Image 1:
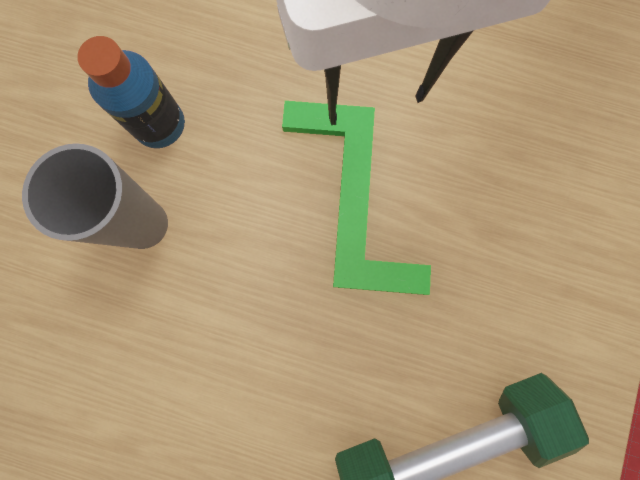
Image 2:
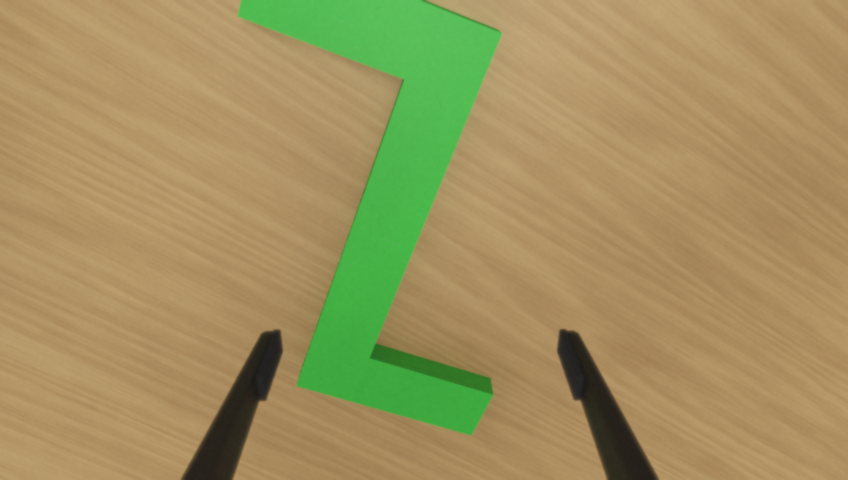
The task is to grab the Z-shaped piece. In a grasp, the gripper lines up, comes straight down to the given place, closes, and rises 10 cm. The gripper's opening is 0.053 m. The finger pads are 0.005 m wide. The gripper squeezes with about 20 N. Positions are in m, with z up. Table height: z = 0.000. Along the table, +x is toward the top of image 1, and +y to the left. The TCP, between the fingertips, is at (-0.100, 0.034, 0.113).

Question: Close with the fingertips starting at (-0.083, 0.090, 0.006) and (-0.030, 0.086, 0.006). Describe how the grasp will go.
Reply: It's held firmly, and lifts cleanly.
